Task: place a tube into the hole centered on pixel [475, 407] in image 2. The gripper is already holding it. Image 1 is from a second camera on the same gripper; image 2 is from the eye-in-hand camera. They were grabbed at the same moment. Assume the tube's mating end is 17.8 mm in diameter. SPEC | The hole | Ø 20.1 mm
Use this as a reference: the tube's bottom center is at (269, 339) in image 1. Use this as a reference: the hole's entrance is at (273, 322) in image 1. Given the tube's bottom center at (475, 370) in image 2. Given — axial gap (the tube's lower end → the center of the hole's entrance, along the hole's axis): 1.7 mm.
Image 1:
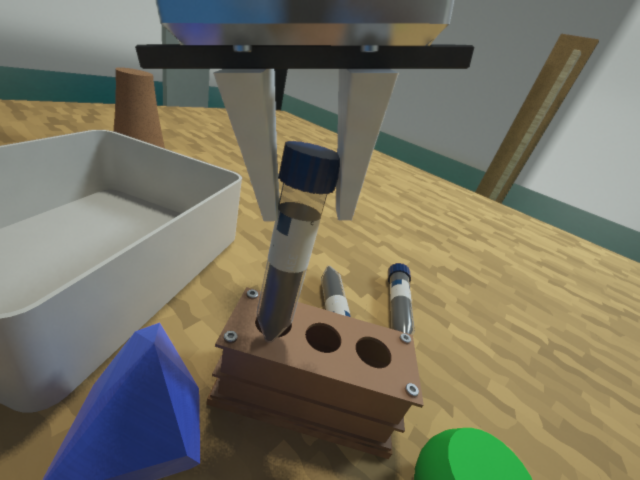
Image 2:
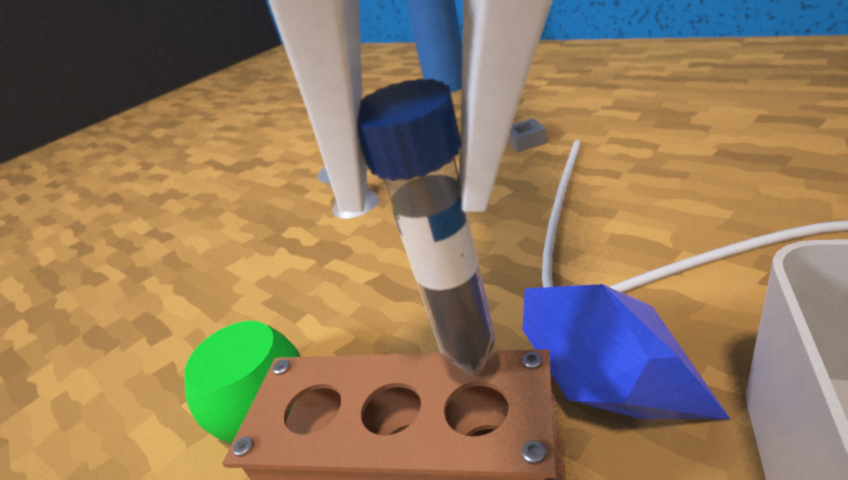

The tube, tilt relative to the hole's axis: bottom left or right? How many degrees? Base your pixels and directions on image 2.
Right, 1.2°
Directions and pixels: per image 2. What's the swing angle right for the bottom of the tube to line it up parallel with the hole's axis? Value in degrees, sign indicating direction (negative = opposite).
-1.2
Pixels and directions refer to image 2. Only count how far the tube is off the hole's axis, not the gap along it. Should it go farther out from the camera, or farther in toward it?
Farther in toward the camera, 12.8 mm.
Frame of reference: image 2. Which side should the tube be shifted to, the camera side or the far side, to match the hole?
The camera side, 12.8 mm.
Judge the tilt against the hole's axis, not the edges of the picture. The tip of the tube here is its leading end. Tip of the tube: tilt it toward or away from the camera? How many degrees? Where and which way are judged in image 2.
Toward, 4.3°
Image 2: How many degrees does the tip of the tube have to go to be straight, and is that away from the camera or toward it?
4.3°, toward the camera
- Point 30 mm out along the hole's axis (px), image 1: (283, 280)
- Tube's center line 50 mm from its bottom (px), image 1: (289, 255)
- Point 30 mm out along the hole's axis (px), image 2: (458, 340)
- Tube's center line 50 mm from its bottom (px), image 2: (443, 259)
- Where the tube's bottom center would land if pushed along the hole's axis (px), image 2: (475, 374)
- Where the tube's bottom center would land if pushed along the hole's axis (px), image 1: (268, 341)
